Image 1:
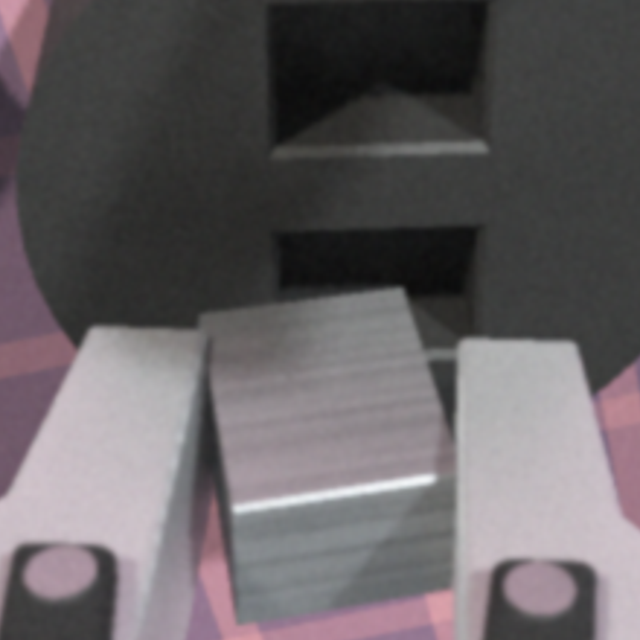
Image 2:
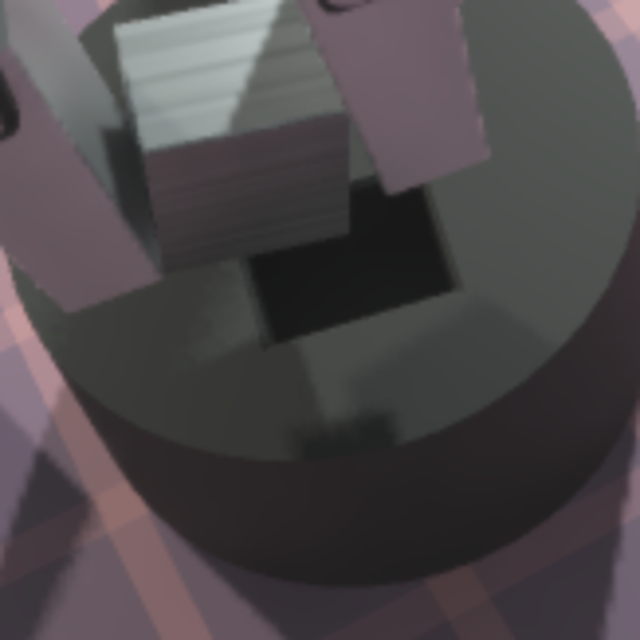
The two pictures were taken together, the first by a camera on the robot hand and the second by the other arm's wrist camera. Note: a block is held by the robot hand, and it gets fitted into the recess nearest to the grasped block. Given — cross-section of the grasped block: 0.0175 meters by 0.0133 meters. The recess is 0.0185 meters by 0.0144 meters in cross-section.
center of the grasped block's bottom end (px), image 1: x=301, y=356
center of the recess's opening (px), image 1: x=378, y=296
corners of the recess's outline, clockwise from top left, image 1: x=278, y=237, x=479, y=230, x=473, y=352, x=280, y=360
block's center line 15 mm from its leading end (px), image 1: x=333, y=489
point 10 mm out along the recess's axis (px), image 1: x=386, y=367
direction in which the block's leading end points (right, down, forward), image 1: [-0.22, -0.51, 0.83]
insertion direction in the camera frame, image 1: [-0.08, -0.45, 0.89]
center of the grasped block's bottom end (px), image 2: x=240, y=194
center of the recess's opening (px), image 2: x=343, y=253
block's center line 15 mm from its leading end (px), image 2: x=232, y=106
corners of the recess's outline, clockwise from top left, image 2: x=235, y=221, x=415, y=167, x=456, y=286, x=268, y=343
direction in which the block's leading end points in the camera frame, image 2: [-0.08, 0.56, 0.83]
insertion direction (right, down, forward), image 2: [0.08, 0.58, 0.81]
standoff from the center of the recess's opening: 11.1 mm
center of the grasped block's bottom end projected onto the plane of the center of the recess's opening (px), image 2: x=263, y=255
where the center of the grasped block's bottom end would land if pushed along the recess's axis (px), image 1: x=298, y=278

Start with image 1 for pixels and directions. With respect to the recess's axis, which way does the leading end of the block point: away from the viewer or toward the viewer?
toward

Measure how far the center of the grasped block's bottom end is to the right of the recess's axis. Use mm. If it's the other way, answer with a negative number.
-7.3

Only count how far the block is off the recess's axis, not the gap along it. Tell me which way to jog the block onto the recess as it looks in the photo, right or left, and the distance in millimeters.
Right, 7.3 millimeters

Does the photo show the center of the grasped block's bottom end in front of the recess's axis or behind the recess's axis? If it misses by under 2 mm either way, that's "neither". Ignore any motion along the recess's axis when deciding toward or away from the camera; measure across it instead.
in front

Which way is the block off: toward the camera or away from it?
Toward the camera, 3.0 mm.

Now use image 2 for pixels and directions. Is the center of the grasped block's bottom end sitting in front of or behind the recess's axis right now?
behind

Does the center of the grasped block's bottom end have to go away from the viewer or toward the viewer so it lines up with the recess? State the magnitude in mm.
toward, 2.9 mm
